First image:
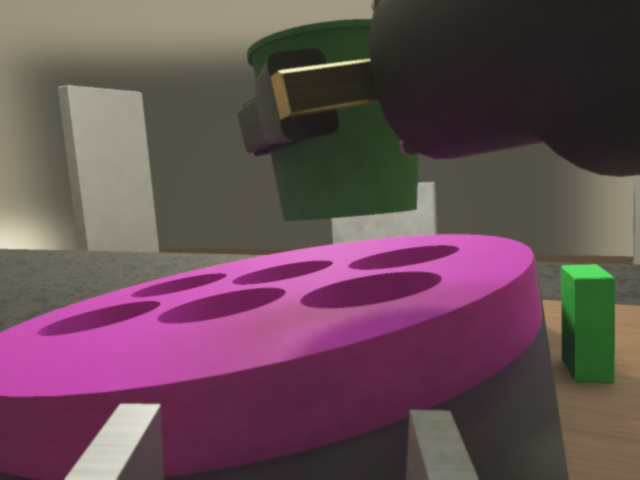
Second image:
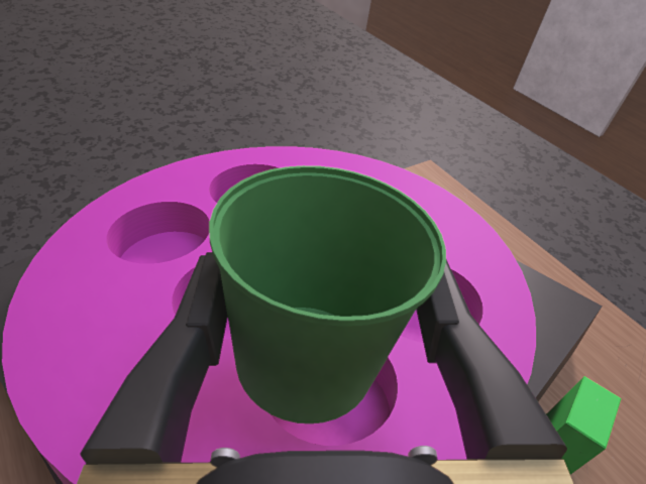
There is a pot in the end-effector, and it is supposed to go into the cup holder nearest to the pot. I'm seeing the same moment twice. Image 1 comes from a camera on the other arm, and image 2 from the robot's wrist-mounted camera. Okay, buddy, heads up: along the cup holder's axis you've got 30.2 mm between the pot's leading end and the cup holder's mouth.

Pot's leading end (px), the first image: (349, 214)
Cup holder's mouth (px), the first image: (370, 288)
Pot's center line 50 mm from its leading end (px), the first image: (338, 70)
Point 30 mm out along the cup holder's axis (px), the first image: (356, 211)
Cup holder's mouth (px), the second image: (329, 379)
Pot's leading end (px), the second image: (305, 359)
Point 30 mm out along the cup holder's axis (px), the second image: (333, 331)
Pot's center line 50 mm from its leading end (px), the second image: (326, 249)
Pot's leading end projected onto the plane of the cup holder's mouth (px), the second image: (304, 407)
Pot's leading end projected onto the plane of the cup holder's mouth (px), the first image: (364, 298)

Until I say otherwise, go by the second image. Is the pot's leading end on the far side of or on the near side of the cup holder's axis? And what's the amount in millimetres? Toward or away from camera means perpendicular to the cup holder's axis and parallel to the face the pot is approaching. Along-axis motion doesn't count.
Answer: Near side, 12.8 mm

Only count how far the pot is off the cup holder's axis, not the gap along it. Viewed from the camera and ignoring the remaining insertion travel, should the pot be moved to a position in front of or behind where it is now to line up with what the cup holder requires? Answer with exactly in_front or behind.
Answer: behind

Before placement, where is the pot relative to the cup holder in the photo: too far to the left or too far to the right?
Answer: It's too far to the left.

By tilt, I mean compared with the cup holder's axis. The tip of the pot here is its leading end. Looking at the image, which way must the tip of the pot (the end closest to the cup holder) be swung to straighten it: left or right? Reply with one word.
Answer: right

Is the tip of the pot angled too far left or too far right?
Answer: Too far left

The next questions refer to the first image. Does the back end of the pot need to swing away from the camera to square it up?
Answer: No

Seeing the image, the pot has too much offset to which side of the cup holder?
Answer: The left

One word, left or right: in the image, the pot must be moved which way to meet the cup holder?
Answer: right
